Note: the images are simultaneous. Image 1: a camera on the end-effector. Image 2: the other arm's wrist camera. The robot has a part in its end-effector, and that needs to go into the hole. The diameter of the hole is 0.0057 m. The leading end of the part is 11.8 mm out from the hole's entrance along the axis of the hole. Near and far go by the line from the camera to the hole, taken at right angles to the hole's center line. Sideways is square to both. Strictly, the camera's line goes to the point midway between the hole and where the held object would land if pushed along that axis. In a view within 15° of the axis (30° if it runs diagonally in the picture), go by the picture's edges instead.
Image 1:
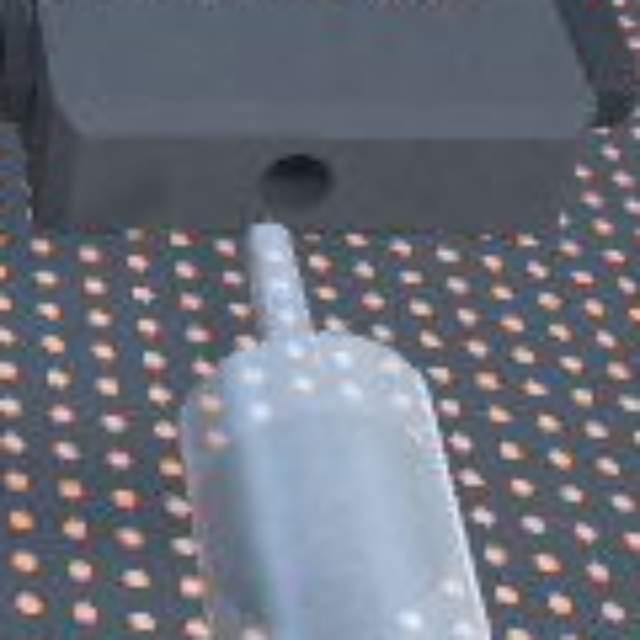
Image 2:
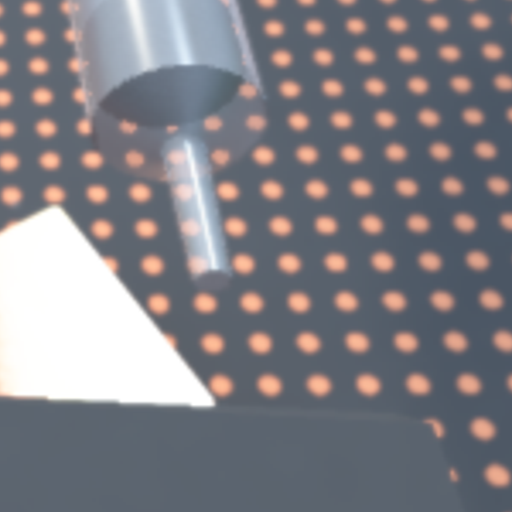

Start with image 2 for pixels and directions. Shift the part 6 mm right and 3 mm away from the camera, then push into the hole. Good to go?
Not yet. That move goes the wrong way. Move the part 6 mm left and 3 mm away from the camera. Then push it straight in.
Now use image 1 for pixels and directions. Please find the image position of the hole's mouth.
(295, 184)
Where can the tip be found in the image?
(266, 238)
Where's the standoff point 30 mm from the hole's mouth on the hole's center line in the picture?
(376, 473)
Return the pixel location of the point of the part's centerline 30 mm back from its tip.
(332, 563)
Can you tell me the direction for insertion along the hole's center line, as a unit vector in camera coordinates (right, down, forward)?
[0.00, -0.68, 0.74]
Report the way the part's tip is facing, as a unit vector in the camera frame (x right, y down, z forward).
[0.04, -0.69, 0.73]
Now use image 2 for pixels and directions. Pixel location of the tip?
(213, 280)
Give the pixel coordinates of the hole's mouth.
(167, 433)
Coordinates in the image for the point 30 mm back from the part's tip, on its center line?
(156, 31)
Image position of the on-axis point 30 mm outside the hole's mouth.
(106, 148)
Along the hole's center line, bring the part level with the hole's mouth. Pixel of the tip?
(245, 404)
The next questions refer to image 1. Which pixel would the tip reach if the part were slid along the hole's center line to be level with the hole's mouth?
(239, 134)
